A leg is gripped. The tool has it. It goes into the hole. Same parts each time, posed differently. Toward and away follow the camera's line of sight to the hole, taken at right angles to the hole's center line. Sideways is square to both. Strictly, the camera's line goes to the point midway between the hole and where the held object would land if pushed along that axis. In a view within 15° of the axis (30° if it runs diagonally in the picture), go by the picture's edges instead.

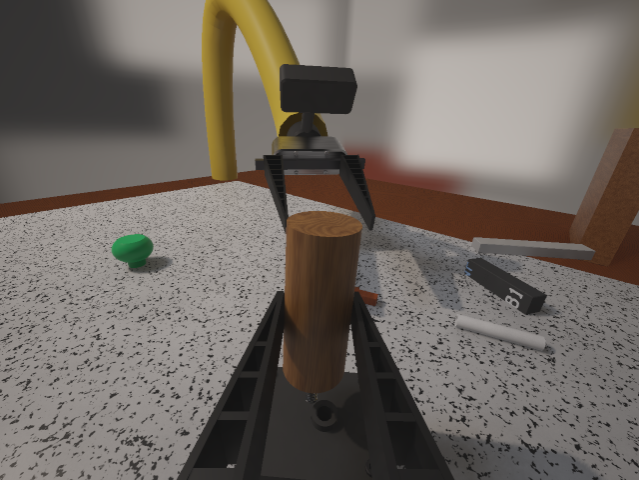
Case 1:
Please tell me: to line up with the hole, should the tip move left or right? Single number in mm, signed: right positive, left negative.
7
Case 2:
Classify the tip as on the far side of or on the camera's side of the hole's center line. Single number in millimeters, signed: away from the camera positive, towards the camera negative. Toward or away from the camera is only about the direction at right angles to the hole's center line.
4
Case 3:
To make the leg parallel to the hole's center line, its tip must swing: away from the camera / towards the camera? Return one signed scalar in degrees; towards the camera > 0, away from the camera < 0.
-1
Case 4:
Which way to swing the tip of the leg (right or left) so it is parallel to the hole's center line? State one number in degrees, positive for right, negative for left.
2

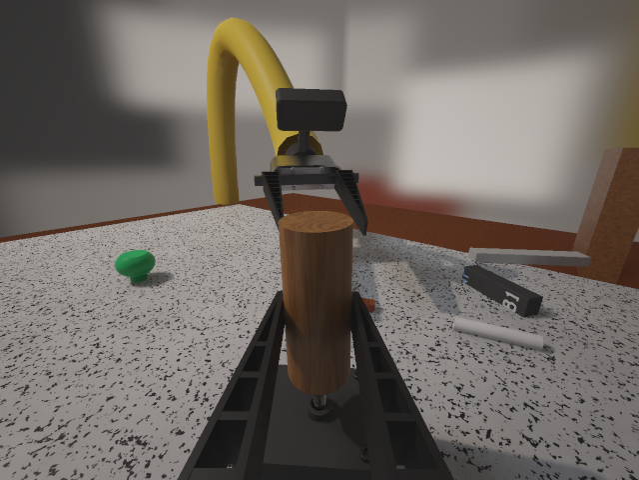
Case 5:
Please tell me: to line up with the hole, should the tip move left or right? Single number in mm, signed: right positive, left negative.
0
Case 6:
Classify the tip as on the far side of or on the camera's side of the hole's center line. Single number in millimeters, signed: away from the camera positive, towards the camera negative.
0
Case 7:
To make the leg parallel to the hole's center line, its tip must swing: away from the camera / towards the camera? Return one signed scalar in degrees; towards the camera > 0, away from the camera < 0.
2
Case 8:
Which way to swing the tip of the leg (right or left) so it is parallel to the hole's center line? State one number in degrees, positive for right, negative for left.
-2

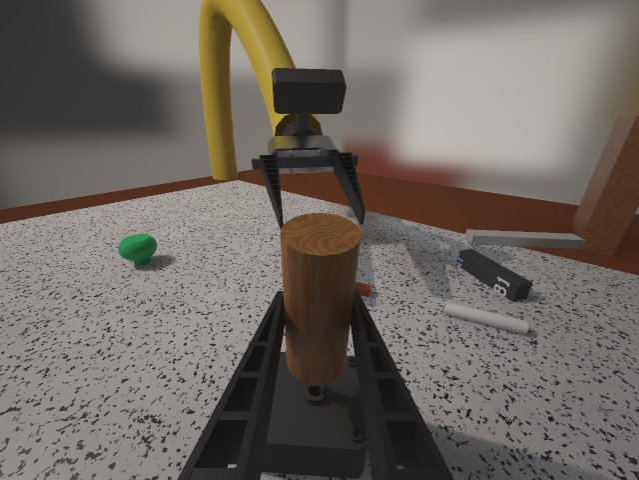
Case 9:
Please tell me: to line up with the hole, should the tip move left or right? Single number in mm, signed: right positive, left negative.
0
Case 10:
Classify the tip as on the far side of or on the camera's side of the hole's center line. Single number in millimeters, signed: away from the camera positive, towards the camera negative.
0
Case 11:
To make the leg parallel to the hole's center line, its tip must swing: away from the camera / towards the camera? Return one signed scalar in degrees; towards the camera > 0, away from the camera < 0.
9
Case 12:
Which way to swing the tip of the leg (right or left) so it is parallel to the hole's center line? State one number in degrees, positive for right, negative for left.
1

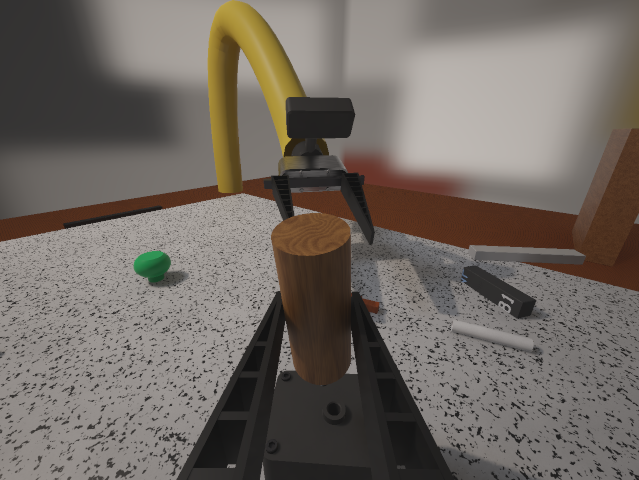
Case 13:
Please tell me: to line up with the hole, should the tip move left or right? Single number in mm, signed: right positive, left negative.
6
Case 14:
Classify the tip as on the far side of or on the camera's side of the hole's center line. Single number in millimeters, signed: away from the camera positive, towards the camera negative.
-2
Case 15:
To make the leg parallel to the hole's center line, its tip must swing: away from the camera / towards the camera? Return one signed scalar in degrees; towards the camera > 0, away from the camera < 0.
11
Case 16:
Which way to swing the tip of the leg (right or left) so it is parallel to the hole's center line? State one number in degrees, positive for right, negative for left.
-3

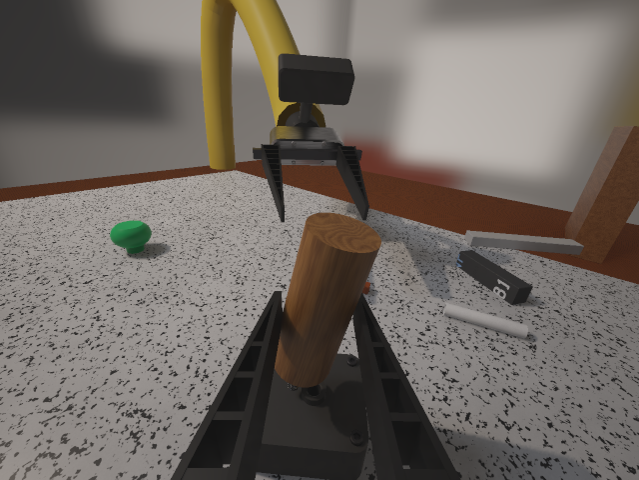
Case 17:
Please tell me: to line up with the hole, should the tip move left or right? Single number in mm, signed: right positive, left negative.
10
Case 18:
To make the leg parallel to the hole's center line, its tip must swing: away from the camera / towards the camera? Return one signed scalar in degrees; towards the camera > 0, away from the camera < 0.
4
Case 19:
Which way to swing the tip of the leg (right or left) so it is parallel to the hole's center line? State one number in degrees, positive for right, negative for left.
10

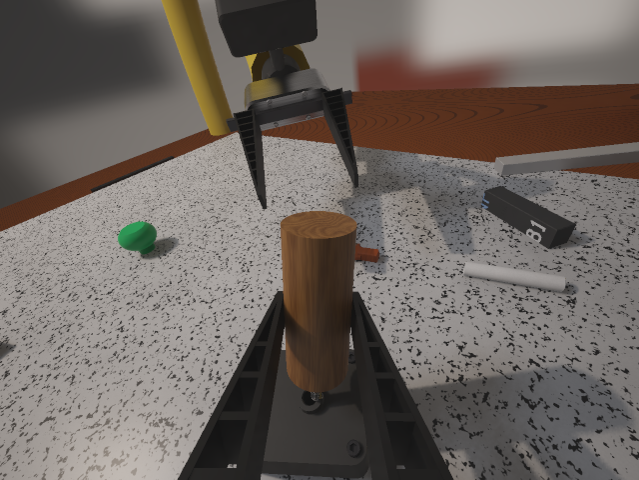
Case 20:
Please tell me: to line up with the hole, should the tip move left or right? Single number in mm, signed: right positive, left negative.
-3
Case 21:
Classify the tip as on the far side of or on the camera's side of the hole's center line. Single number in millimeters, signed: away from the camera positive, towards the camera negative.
-2
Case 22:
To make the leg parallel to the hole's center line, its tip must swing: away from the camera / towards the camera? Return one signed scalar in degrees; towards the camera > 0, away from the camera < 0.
-9
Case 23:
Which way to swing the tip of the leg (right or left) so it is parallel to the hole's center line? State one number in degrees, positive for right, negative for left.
15

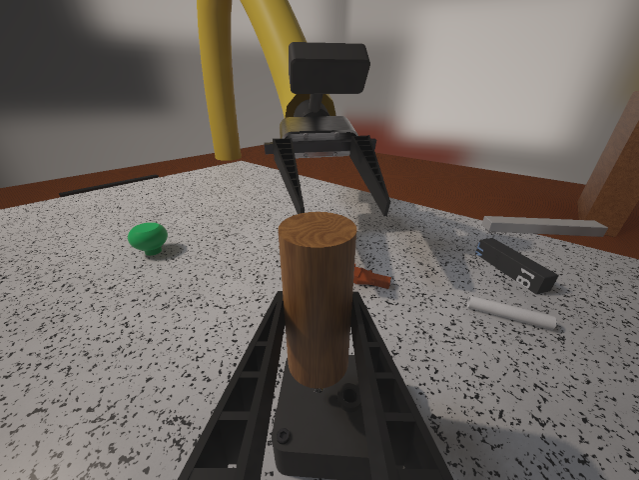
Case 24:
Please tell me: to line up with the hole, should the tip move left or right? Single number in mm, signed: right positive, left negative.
16
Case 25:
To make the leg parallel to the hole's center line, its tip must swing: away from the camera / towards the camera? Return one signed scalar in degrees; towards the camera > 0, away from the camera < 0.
0
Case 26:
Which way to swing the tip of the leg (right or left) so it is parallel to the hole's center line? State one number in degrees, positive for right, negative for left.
-1

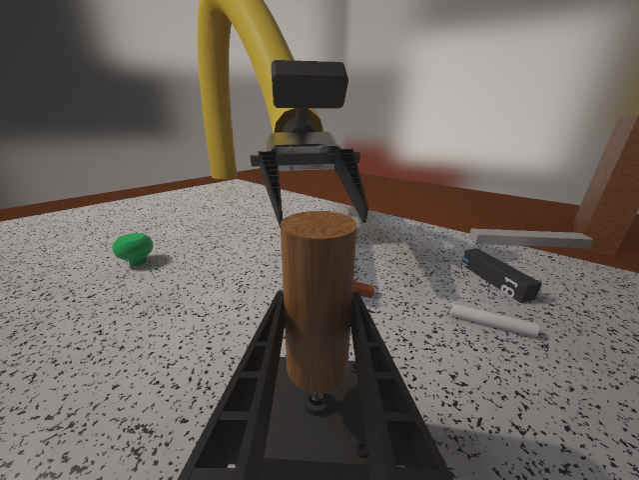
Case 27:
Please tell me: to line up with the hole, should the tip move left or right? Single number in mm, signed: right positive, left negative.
0
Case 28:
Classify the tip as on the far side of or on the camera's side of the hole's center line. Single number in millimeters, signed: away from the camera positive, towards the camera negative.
0
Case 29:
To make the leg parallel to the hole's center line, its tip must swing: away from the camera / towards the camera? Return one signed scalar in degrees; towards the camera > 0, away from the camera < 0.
0
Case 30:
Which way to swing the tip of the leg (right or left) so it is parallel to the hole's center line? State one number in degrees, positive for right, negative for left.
0
